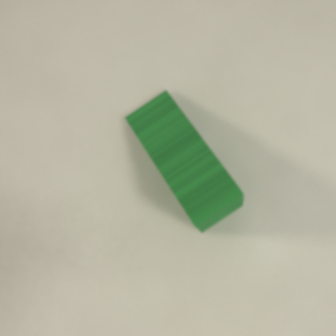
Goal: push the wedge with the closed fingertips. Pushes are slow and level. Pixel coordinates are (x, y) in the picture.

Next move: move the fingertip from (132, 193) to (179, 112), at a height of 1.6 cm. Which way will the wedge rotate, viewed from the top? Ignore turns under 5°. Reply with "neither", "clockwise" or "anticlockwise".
clockwise
